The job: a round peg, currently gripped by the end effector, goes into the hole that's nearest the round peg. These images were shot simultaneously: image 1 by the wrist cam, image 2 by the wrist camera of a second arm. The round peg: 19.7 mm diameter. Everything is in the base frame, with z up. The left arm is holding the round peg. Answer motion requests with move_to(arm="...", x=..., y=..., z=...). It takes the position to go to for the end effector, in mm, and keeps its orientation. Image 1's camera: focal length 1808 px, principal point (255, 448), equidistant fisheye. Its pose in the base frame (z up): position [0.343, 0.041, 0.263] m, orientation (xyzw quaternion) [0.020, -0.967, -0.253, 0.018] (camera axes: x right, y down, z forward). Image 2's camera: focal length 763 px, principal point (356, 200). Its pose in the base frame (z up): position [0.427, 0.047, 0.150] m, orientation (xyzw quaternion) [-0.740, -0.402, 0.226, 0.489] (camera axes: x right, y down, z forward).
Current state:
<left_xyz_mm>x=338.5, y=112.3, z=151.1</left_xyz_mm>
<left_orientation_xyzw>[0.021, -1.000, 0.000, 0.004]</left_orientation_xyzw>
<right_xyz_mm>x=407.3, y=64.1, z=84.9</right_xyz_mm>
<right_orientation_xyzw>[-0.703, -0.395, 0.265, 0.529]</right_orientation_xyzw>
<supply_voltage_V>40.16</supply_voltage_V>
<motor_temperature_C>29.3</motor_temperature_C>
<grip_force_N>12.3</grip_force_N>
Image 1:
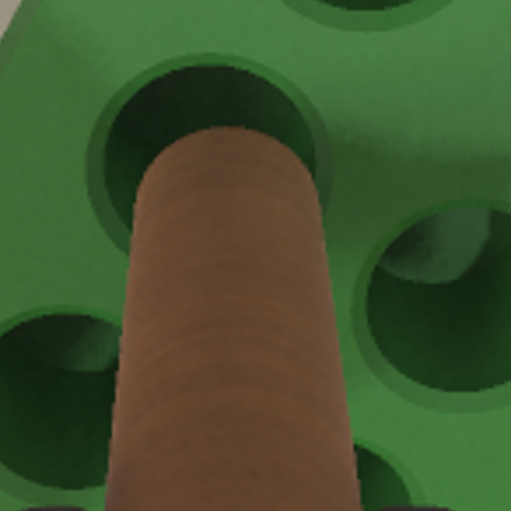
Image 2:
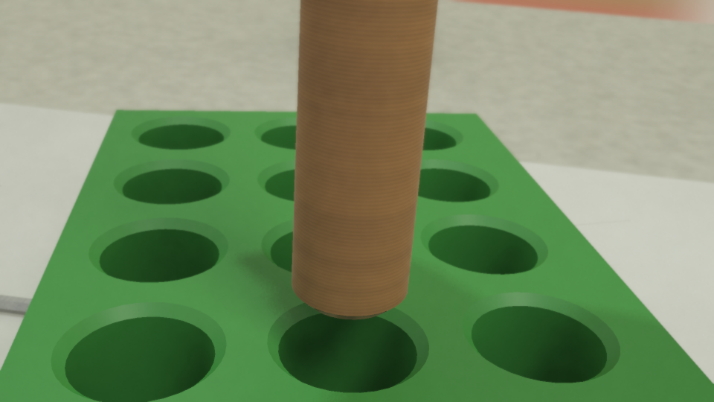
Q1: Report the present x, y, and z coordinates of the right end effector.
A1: x=407.3, y=64.1, z=84.9
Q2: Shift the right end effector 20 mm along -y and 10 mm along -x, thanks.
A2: move_to(arm="right", x=397.3, y=44.1, z=84.9)
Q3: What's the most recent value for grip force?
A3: 12.3 N
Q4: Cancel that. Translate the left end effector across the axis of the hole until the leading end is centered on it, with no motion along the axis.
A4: move_to(arm="left", x=340.4, y=111.4, z=151.1)
